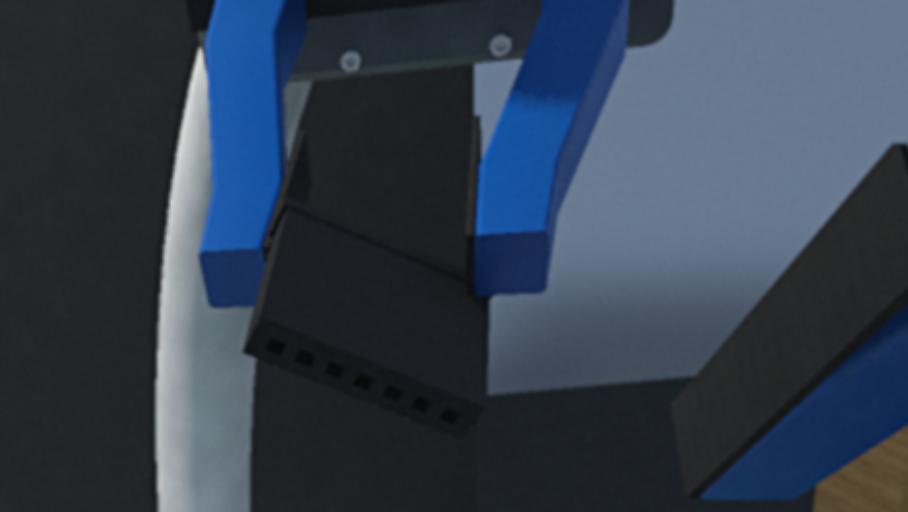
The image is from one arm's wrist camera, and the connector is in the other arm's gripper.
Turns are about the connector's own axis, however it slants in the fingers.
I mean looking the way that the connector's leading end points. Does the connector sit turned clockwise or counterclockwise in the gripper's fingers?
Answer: Counterclockwise
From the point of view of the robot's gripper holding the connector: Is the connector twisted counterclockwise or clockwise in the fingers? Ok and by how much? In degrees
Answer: Counterclockwise, 30°
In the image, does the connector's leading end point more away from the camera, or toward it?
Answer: Toward
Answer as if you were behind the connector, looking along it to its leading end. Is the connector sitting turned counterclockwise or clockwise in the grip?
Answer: Counterclockwise
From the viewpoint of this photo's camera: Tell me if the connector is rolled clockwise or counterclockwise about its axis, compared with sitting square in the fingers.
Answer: Clockwise
